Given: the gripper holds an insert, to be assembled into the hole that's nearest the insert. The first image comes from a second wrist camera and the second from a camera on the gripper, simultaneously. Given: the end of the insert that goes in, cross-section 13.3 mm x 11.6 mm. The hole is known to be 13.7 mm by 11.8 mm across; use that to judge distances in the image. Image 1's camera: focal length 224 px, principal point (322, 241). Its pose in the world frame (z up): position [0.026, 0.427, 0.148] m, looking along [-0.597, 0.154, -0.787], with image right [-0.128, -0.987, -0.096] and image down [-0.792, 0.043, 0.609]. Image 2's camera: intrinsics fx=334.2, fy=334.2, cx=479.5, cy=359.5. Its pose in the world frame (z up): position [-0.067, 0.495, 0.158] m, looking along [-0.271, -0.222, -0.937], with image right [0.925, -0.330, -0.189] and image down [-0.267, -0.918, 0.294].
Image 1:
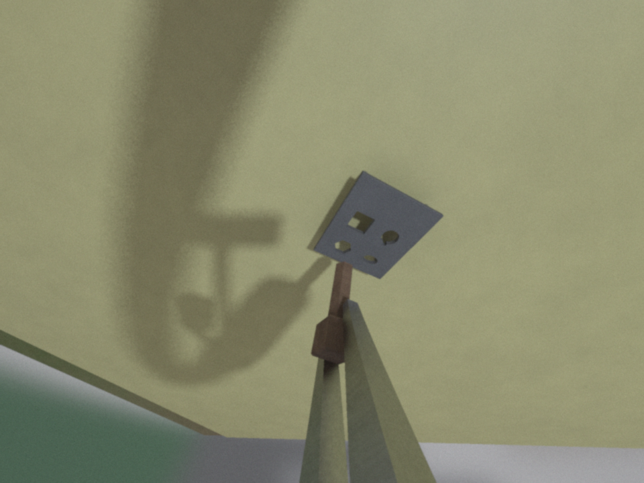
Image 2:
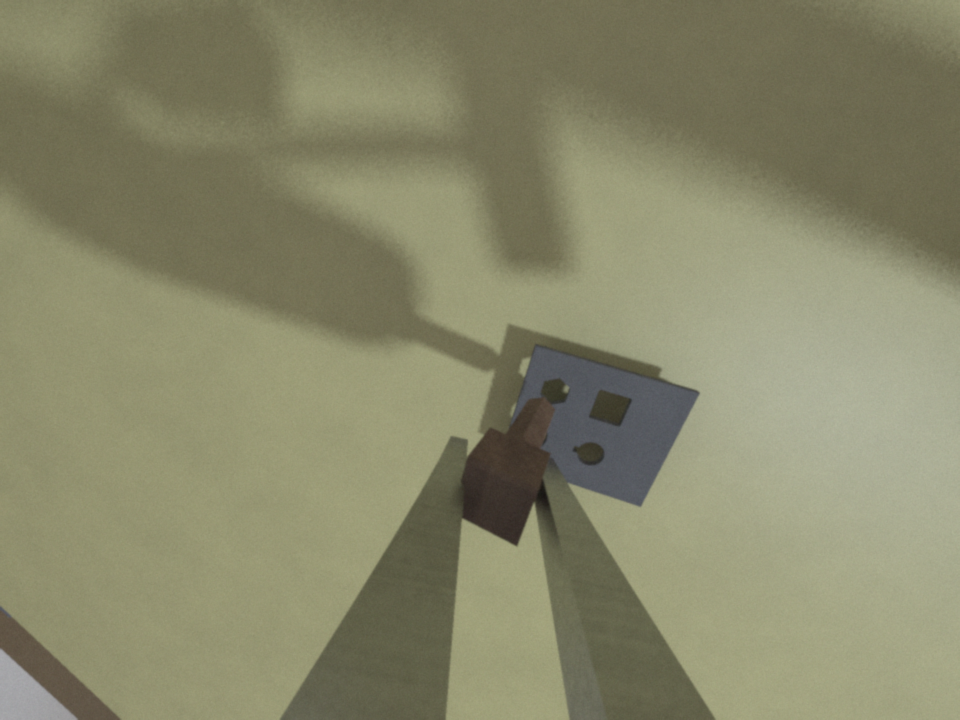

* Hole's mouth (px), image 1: (342, 247)
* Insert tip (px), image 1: (344, 267)
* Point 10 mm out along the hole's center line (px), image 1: (342, 256)
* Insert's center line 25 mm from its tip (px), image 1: (340, 298)
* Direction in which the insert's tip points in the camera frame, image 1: [0.17, -0.72, 0.67]
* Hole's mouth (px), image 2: (554, 391)
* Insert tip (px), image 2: (539, 411)
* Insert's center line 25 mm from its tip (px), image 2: (525, 438)
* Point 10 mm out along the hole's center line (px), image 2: (555, 400)
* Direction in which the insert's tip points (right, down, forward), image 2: [0.36, -0.24, 0.90]
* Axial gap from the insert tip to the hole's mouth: 14.2 mm
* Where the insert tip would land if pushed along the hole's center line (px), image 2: (540, 397)
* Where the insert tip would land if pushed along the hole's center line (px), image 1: (344, 254)

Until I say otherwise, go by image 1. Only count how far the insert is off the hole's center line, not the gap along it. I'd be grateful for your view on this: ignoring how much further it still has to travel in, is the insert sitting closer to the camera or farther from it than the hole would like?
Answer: farther

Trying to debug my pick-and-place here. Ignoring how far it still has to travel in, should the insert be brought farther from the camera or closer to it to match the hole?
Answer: Closer

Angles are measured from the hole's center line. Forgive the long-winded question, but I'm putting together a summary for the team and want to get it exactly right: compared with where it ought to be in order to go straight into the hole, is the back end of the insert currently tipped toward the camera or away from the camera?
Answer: Away

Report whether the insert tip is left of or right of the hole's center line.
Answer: Right

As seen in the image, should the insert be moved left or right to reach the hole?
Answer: Left

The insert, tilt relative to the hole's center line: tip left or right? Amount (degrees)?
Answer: 5 degrees right

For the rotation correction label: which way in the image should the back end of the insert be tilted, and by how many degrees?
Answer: Right, 5°
